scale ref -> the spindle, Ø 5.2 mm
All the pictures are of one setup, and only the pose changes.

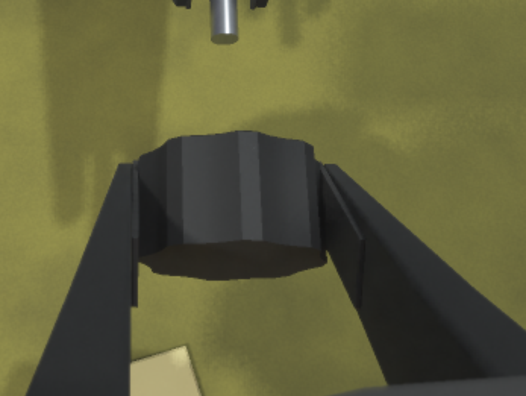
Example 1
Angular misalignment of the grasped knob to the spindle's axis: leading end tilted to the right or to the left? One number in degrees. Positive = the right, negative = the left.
0

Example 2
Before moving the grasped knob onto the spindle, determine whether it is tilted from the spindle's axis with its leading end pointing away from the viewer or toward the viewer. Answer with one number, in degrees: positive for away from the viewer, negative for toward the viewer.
0

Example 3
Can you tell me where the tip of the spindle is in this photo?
(224, 39)

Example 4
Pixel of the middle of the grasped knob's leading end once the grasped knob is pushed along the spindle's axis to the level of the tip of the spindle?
(224, 39)

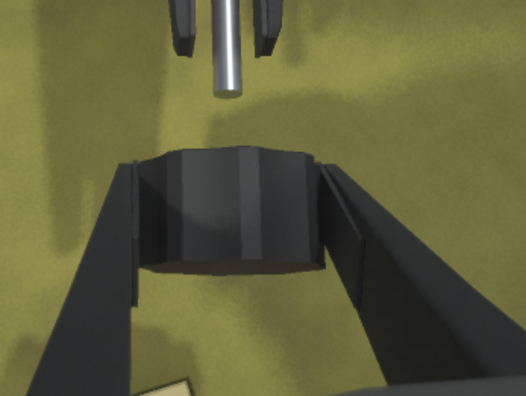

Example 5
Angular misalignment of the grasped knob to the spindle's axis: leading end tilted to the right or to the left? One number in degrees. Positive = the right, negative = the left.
0

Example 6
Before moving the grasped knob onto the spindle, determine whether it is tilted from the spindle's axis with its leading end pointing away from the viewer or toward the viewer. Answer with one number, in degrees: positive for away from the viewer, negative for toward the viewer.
-4

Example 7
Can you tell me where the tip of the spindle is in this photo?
(227, 94)

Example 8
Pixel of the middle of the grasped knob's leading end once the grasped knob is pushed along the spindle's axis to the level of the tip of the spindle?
(227, 97)

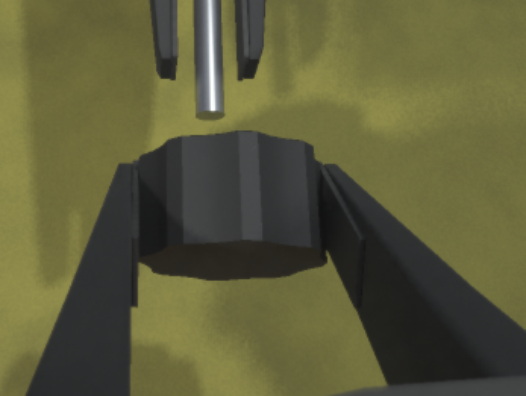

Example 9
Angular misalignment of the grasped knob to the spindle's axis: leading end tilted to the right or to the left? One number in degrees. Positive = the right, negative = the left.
0

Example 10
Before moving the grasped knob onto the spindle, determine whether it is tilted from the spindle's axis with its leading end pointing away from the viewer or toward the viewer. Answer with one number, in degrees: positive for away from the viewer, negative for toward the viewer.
0

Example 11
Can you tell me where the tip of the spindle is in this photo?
(210, 115)

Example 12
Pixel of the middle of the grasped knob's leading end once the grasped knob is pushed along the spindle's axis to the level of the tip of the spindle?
(227, 117)

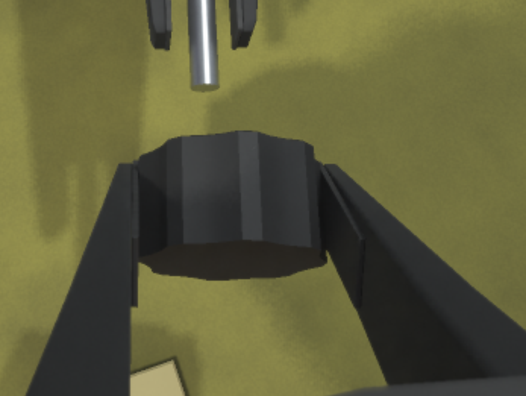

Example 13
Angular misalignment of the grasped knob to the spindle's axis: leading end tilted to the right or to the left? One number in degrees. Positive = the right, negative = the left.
+1

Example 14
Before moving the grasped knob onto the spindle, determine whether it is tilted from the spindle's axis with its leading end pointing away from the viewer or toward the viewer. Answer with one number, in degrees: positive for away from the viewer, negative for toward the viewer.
+6

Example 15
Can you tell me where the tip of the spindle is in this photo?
(205, 88)

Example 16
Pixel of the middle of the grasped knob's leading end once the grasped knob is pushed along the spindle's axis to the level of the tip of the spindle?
(225, 88)
